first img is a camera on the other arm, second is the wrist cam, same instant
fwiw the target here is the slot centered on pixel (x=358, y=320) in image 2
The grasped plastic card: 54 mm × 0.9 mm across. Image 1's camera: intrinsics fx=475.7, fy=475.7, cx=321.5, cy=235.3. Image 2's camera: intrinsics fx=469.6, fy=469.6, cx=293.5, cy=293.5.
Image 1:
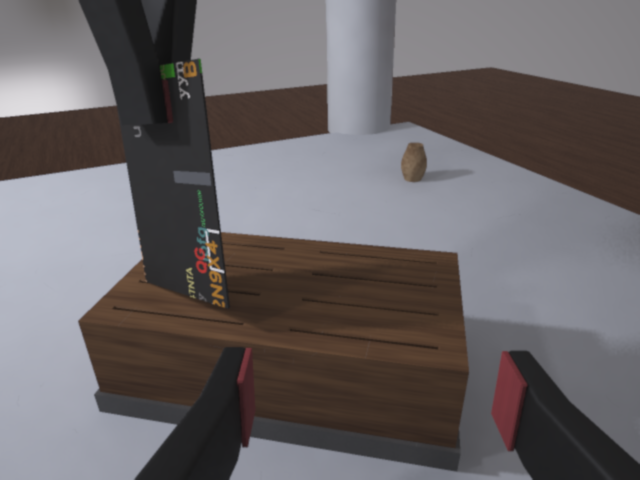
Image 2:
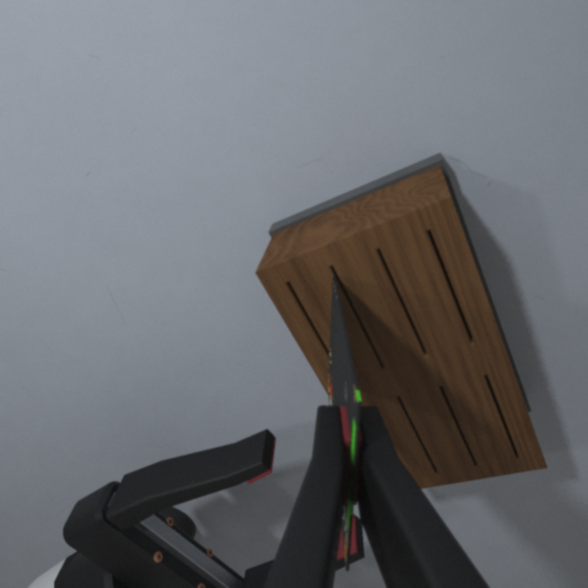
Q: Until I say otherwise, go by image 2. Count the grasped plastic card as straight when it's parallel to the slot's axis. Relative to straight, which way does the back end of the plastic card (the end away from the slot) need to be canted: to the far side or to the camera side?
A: Far side

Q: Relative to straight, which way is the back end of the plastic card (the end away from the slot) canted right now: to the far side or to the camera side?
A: Camera side

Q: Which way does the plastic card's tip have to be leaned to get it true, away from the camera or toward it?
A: Toward

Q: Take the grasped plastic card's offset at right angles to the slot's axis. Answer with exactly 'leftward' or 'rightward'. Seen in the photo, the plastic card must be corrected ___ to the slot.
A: rightward

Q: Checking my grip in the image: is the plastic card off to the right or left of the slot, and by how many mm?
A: Left, 11 mm

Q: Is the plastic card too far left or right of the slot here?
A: left

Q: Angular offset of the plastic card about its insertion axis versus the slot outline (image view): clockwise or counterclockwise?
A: clockwise

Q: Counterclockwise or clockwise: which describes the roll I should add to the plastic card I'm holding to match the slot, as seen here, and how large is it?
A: Counterclockwise, 27°.

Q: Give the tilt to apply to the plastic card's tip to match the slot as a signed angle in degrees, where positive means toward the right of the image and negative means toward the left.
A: +8°

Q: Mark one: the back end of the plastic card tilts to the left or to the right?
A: right

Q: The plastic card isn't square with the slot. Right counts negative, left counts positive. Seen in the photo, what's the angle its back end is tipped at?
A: -8°

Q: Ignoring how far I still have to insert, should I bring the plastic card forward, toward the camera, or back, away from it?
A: I should bring it forward.
